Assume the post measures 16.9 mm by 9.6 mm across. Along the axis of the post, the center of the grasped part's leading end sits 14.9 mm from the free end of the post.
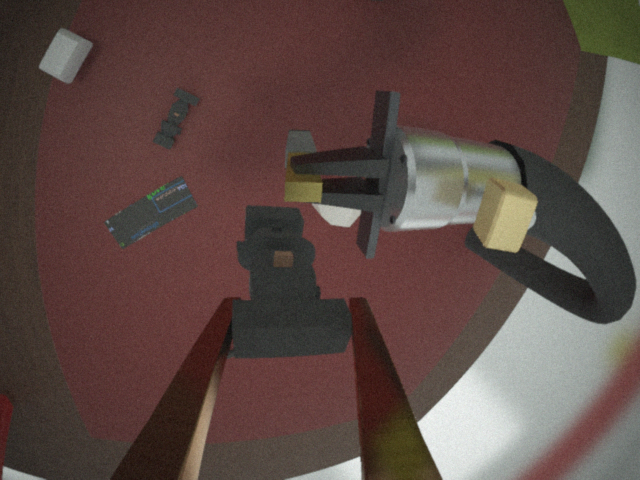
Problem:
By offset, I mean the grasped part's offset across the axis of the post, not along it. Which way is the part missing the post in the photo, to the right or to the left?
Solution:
It's missing it to the left.
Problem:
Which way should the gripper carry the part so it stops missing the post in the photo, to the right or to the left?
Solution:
It should carry it to the right.
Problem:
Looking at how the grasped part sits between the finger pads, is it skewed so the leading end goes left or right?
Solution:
Left
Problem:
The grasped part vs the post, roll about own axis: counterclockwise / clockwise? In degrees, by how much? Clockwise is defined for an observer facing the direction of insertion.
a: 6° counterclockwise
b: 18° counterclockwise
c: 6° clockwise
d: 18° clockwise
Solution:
c
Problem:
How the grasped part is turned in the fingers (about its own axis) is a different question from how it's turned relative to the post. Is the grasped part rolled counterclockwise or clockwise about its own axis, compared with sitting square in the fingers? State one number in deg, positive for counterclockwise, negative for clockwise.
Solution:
-11
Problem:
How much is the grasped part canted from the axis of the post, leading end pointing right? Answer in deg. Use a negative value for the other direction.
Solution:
-8
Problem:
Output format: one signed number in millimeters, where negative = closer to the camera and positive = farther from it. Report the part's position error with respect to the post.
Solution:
9
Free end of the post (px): [303, 192]
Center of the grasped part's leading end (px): [271, 222]
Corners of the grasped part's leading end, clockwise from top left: [245, 204], [299, 207], [295, 238], [244, 237]
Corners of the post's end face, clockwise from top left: [285, 181], [322, 182], [320, 202], [284, 201]
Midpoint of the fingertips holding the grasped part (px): [294, 302]
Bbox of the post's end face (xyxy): [284, 181, 322, 202]
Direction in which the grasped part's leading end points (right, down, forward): [-0.23, -0.50, 0.84]
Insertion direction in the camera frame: [-0.08, -0.51, 0.86]
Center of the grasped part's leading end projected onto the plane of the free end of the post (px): [273, 208]
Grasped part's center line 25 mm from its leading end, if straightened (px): [266, 255]
